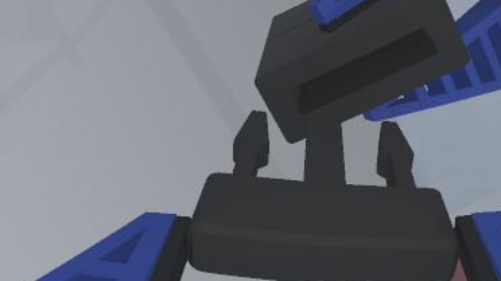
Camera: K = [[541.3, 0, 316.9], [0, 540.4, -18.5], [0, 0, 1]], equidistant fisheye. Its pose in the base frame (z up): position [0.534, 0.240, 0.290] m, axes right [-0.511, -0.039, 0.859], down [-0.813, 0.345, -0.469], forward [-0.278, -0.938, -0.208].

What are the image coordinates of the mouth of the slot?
(363, 71)
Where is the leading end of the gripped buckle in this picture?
(323, 129)
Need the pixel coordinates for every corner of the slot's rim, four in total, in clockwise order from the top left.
(286, 90), (428, 24), (440, 51), (300, 116)
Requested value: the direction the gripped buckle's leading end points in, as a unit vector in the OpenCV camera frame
[0.01, -0.18, 0.98]
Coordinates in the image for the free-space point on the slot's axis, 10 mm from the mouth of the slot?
(368, 88)
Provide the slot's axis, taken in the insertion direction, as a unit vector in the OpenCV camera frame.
[-0.01, -0.18, 0.98]
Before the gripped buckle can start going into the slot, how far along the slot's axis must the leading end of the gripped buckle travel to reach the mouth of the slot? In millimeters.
10.2 mm
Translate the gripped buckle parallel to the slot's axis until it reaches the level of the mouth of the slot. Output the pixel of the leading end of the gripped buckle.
(322, 110)
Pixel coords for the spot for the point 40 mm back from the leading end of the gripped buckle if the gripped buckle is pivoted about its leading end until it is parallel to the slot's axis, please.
(328, 252)
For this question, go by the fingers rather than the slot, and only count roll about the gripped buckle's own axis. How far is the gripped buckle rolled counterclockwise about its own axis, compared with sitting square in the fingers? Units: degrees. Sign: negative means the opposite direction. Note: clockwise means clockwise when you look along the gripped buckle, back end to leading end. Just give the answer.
-5
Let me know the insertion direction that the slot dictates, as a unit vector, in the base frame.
[-0.12, -0.98, -0.13]
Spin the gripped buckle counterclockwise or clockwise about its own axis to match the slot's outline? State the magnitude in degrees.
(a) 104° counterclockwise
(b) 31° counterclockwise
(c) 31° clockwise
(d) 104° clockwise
b
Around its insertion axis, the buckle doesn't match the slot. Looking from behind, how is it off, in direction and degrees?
Clockwise by 31°
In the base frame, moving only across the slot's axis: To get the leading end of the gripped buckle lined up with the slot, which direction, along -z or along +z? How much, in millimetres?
+z, 12.1 mm
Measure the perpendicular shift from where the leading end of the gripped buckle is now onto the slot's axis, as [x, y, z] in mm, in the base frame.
[3.1, -2.0, 12.1]
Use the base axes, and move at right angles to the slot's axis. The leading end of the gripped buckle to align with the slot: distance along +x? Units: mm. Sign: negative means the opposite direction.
3.1
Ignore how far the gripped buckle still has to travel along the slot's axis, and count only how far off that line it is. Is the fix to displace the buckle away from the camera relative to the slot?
No
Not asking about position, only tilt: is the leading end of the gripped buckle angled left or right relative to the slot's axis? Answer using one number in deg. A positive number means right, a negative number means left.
1
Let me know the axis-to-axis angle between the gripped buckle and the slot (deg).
1°
